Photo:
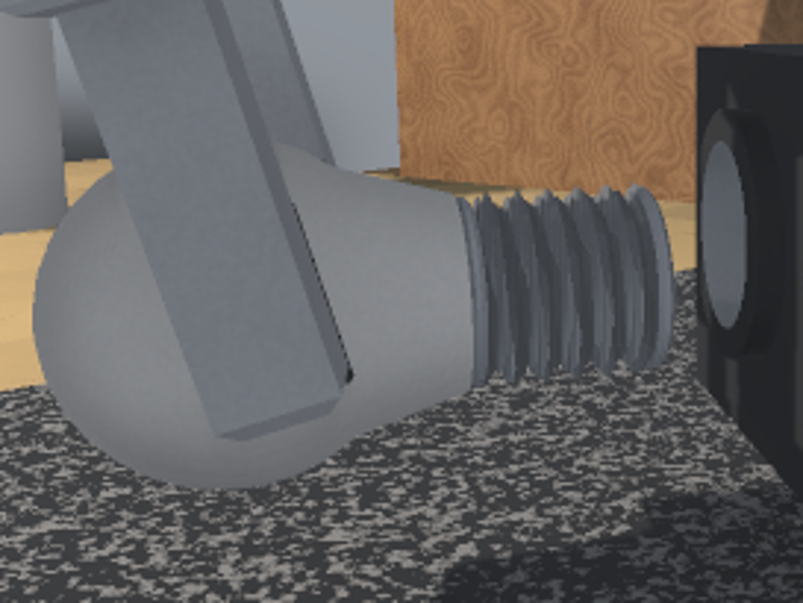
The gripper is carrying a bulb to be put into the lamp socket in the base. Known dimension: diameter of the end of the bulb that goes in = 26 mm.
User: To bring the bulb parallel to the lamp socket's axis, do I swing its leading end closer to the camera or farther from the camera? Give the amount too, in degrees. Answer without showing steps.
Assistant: closer, 4°

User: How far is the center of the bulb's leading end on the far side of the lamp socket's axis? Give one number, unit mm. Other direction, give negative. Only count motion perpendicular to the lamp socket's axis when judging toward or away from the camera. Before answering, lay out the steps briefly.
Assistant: Leading end at (651, 276), lamp socket at (722, 234)
Gap along the axis ≈ 11.1 mm
Pushed straight in, it lands at (730, 273)
Its miss has a component of 5.9 px closer to the camera
Scale that way ≈ 1.7 px/mm
Offset = 5.9 / 1.7 = 3.5 mm
Answer: -3.5

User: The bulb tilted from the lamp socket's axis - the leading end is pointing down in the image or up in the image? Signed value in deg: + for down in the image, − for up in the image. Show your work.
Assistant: Leading end at (651, 276)
50 mm back along its center line: (264, 308)
If it were straight, that would be at (265, 294)
The difference has a component of 13.9 px down in the image
At about 7.92 px/mm, that's 13.9 / 7.92 = 1.8 mm
Its back end leans asin(1.8 / 50) = 2° that way, so its leading end points up in the image
Answer: -2

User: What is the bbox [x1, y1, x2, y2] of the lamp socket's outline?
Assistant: [701, 141, 746, 327]

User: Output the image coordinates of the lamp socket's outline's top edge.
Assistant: (718, 141)

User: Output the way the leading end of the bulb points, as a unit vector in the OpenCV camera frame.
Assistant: [0.95, -0.07, 0.31]

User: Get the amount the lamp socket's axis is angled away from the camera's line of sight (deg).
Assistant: 76°

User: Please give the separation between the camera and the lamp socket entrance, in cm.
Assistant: 19.1 cm

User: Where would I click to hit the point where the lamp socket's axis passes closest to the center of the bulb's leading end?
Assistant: (645, 237)
